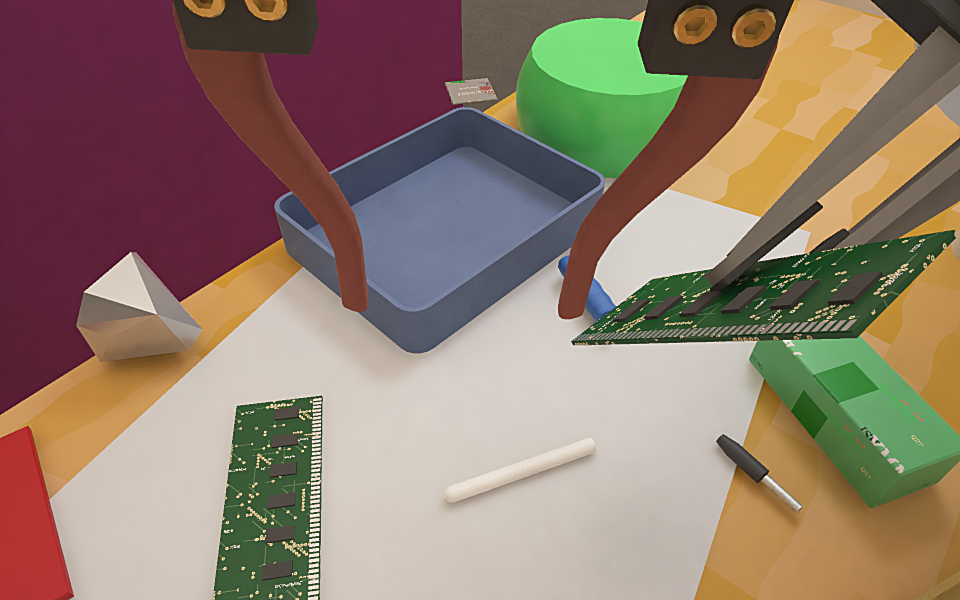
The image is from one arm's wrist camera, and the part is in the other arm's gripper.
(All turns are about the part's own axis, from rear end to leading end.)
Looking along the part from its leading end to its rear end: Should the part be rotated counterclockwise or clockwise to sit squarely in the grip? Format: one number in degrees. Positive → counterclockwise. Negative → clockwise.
22.4
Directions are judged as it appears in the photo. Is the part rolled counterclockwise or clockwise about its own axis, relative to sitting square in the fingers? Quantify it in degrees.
clockwise, 22.4 degrees
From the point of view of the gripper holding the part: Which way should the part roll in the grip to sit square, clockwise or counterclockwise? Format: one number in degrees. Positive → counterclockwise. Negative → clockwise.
-22.4
